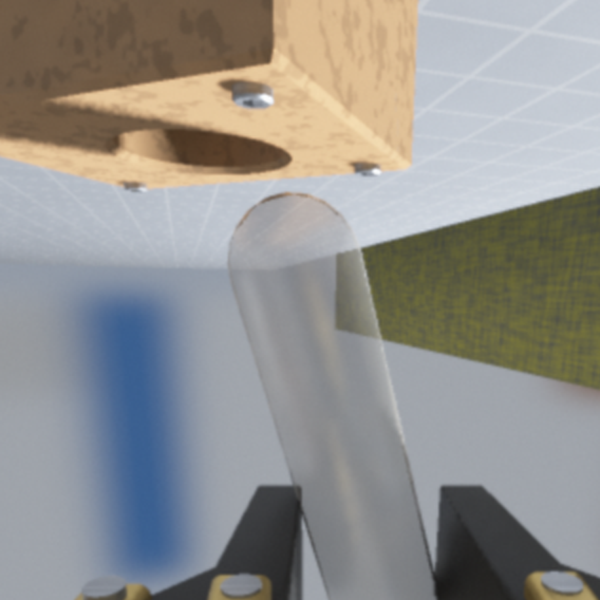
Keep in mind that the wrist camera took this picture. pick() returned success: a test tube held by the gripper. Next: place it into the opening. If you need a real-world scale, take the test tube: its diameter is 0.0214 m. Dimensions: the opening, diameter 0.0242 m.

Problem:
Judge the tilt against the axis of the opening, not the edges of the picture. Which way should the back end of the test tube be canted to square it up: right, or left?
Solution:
It should be canted left.
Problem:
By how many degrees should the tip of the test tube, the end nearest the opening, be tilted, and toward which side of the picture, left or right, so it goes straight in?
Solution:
15° to the right
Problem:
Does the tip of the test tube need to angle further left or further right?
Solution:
Further right
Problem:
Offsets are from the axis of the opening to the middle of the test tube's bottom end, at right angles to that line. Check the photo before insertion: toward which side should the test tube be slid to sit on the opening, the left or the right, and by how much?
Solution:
The left, 10.7 mm
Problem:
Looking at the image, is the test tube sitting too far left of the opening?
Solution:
No
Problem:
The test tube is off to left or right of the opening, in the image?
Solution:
Right
